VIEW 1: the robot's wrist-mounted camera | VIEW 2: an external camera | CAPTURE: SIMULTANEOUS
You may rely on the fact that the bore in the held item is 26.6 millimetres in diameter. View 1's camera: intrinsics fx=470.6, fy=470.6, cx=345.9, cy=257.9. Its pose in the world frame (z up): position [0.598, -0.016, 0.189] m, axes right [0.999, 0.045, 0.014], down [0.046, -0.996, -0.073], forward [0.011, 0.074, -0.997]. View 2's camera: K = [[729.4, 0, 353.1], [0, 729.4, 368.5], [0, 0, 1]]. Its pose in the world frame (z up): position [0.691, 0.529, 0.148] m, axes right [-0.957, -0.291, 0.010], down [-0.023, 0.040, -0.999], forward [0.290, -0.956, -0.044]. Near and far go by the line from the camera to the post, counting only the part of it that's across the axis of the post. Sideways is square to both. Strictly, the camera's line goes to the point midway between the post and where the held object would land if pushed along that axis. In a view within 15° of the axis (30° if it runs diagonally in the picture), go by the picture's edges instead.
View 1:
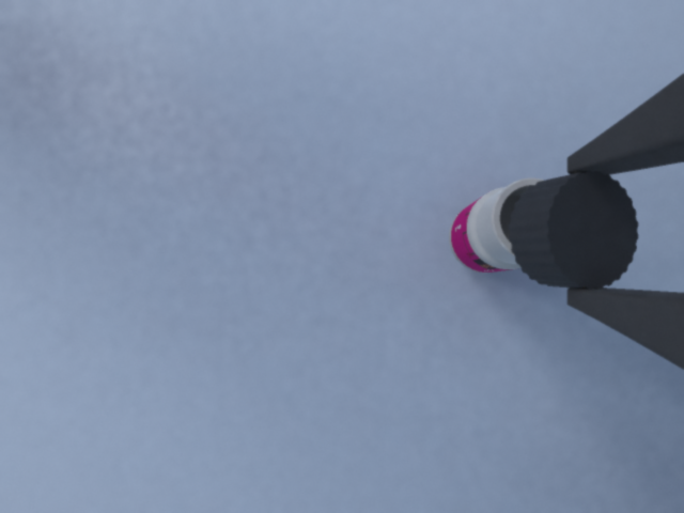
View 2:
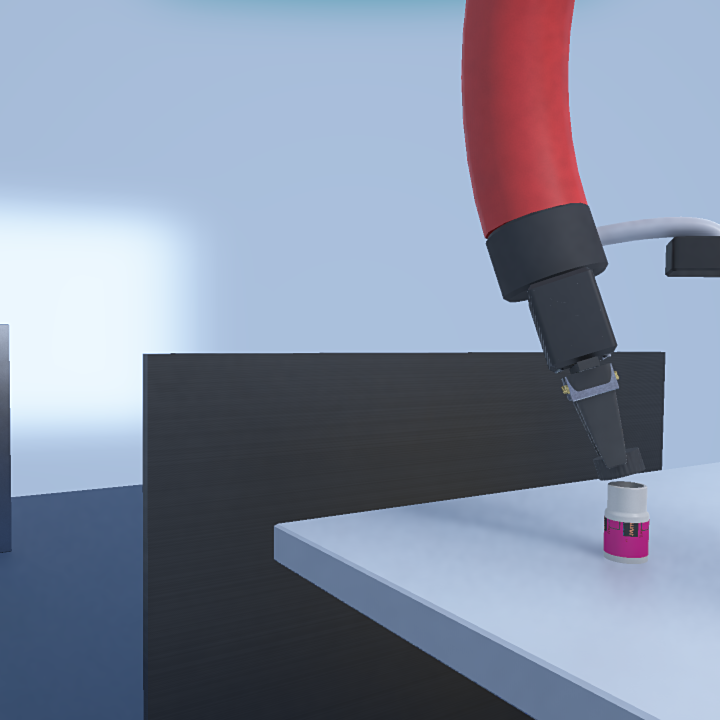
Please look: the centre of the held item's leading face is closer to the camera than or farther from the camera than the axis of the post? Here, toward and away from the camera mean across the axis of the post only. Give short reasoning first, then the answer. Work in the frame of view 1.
View 1: leading end at (553, 232), post at (533, 218)
View 2: leading end at (622, 474), post at (627, 484)
Let g be the gap along the axis, d the offset away from view 1's camera, and s the offset downward in view 1
s ≈ 5.7 mm
In view 1 it looks 3.3 mm out along the axis: 0.41 g + 0.91 d - 0.04 s = 3.3
In view 2 it looks 6.7 mm out along the axis: 0.98 g - 0.08 d + 0.17 s = 6.7
Solving: g = 5.9 mm, d = 1.2 mm
Answer: Farther

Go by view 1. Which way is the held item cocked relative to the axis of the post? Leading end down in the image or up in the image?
Up

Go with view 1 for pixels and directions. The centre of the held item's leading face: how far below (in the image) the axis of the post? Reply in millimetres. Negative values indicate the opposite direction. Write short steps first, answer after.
Leading end at (553, 232), post at (533, 218)
Gap along the axis ≈ 5.9 mm
Pushed straight on, it lands at (544, 235)
Its miss has a component of 19.1 px down in the image
Scale that way ≈ 3.34 px/mm
Offset = 19.1 / 3.34 = 5.7 mm
Answer: 5.7

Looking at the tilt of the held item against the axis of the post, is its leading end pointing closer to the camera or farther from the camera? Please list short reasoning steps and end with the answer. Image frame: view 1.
Leading end at (553, 232)
10 mm back along its center line: (580, 231)
If it were straight, that would be at (570, 228)
The difference has a component of 10.3 px farther from the camera
At about 3.68 px/mm, that's 10.3 / 3.68 = 2.8 mm
Its rear end leans asin(2.8 / 10) = 16° that way, so its leading end points closer to the camera
Answer: Closer

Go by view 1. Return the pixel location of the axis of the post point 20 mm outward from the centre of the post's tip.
(565, 206)

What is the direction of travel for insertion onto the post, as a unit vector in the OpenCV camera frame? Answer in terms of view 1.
[-0.01, 0.07, 1.00]

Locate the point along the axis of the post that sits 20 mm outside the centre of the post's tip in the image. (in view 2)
(628, 455)

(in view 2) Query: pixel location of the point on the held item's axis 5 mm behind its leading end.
(619, 467)

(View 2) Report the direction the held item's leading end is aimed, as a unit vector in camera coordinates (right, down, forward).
[0.28, 0.95, -0.10]

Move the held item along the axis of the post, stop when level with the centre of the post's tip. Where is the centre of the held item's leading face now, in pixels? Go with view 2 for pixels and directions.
(622, 483)

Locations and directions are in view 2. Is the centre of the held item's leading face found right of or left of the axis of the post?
Left
